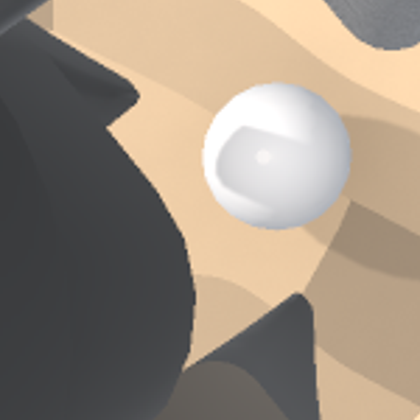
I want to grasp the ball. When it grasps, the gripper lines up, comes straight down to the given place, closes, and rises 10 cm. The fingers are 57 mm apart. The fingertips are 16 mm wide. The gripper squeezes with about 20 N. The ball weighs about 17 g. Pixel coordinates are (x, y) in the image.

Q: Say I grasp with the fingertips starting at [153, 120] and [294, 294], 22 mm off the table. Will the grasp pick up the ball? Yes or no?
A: No
